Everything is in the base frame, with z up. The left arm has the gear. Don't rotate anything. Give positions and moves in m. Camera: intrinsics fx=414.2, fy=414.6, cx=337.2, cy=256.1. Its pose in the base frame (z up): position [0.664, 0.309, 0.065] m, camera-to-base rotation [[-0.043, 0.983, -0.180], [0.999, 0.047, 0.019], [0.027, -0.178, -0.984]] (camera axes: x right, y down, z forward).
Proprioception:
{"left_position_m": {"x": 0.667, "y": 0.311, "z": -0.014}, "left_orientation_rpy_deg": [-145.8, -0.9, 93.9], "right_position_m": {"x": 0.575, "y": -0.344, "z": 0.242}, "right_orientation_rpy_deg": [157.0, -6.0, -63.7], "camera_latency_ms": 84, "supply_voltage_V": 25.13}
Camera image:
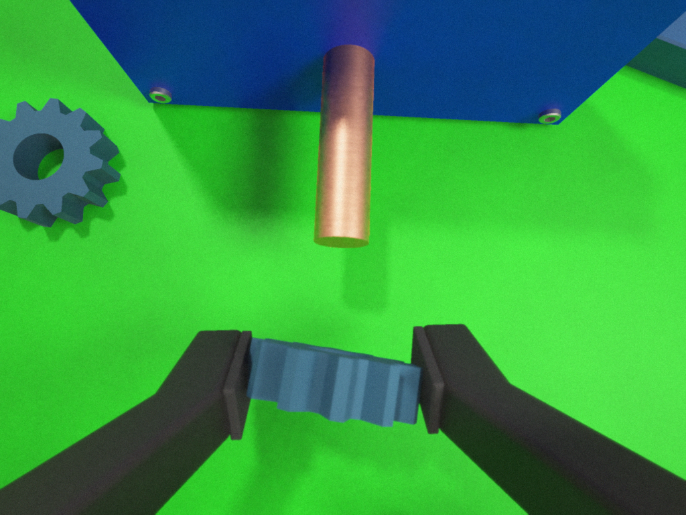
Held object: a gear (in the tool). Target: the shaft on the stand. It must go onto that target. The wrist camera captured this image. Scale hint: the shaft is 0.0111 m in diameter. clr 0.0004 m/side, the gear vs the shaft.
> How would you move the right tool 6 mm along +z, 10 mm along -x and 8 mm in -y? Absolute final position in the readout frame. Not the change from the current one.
{"x": 0.565, "y": -0.352, "z": 0.248}
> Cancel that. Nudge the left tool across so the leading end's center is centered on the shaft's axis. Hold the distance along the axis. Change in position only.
{"x": 0.000, "y": 0.000, "z": -0.005}
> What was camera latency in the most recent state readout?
84 ms
